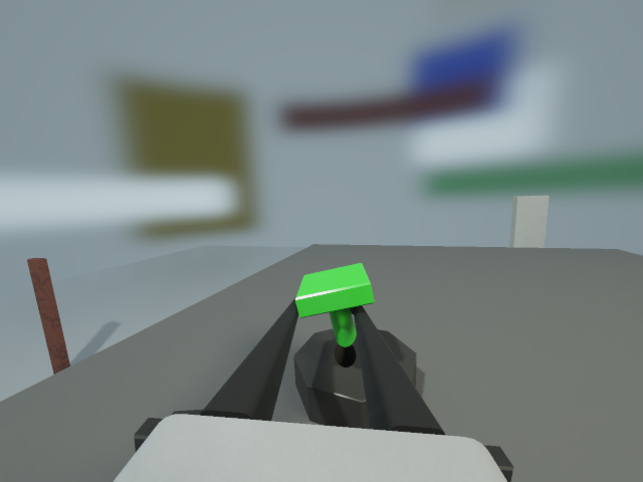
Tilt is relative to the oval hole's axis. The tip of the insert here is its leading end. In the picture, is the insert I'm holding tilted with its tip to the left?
No
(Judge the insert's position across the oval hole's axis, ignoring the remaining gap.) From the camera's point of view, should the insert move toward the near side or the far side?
Toward the far side.
